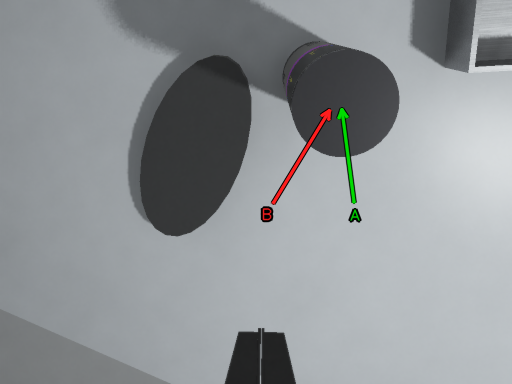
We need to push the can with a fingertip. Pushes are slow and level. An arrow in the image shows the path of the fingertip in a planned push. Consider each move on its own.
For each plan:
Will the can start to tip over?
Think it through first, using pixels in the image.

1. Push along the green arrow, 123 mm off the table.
Center of mass: (327, 88)
Path: (354, 202) to (341, 109)
The push is 123 mm up, and the edge of the base is 26 mm past the center of mass.
Tipping takes table friction over about 0.2, and most tables have more.
Answer: Yes

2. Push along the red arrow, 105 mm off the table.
Center of mass: (327, 88)
Path: (273, 202) to (329, 110)
The push is 105 mm up, and the edge of the base is 26 mm past the center of mass.
Tipping takes table friction over about 0.2, and most tables have more.
Answer: Yes
